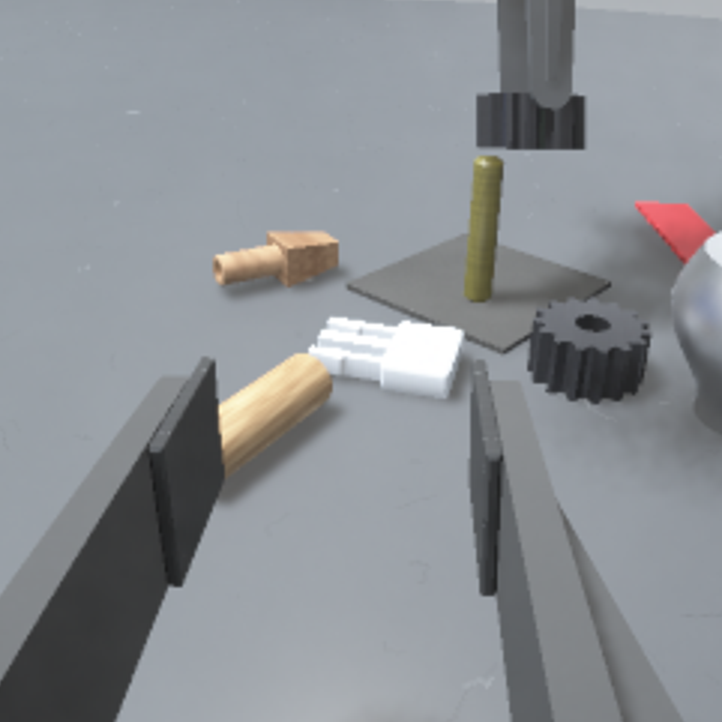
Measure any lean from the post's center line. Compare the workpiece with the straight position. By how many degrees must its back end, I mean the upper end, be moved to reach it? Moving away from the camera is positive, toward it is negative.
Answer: -14°
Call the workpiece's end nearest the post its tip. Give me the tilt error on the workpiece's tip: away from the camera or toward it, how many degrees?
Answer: Toward the camera, 14°
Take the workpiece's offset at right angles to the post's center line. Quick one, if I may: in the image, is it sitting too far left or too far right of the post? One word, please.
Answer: right
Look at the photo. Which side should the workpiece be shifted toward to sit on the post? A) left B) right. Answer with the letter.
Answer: A
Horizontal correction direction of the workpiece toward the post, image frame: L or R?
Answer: L
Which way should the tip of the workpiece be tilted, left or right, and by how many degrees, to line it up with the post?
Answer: Left, 4 degrees
